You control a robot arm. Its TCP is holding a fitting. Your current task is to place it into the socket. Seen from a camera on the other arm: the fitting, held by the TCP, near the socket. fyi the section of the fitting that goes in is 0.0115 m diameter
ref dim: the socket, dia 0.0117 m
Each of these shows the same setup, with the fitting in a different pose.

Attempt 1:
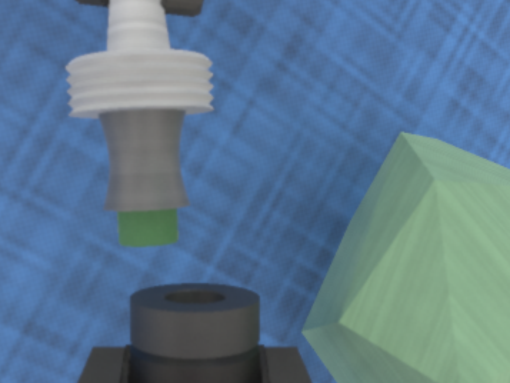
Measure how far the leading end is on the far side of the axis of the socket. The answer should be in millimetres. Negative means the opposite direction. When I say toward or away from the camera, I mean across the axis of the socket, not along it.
+3.4
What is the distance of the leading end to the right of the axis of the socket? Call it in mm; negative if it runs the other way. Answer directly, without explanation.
-8.7
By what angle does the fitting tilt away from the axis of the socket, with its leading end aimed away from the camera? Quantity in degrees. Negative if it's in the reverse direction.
0
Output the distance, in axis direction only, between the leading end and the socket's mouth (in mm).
9.7 mm

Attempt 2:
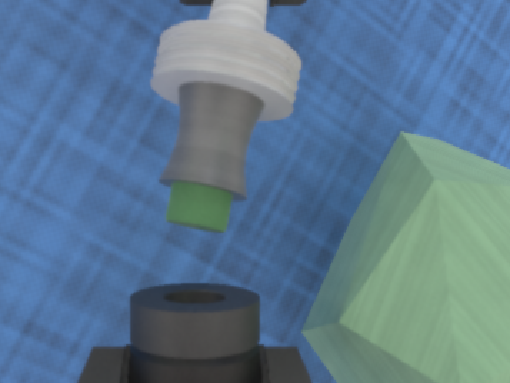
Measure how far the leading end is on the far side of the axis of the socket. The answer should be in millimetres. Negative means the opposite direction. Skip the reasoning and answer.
-1.7
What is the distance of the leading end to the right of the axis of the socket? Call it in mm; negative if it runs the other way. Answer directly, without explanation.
0.0
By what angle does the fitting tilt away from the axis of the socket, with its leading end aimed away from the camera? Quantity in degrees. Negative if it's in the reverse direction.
-11
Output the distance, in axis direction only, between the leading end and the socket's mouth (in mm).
13.4 mm

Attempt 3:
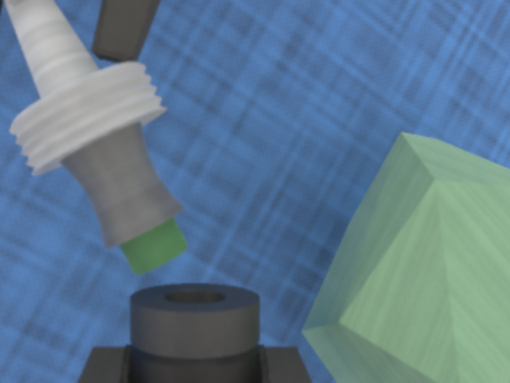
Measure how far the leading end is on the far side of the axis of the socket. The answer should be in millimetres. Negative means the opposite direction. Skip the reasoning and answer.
0.0
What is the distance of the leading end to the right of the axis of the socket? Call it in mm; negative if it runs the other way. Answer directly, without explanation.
-6.2
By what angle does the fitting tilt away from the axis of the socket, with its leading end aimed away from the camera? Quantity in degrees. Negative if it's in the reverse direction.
0
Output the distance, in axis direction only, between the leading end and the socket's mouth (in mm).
6.8 mm

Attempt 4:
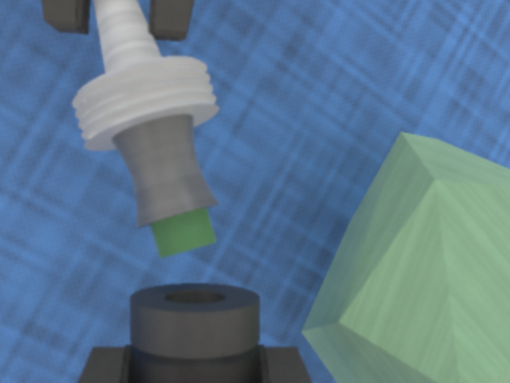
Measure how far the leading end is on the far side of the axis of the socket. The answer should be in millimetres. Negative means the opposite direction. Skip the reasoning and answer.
+3.8
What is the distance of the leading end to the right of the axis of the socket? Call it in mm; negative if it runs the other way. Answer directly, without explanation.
-1.2
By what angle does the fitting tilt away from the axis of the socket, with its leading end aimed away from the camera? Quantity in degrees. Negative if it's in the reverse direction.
-8
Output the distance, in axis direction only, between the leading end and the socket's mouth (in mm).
8.1 mm

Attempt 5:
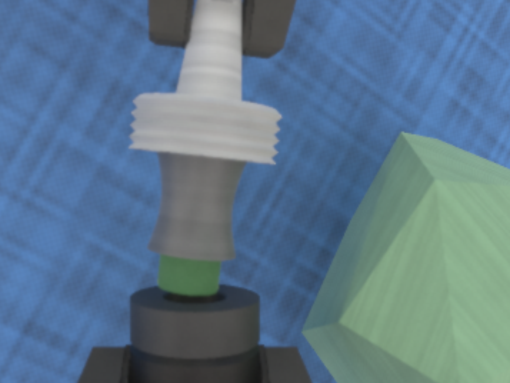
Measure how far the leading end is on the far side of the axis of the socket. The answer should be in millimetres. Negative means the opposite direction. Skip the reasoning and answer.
-0.5
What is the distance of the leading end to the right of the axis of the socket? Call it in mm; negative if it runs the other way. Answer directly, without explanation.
-1.4
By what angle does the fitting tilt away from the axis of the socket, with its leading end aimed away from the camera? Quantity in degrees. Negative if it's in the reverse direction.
0
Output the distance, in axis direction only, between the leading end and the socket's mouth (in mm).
1.6 mm
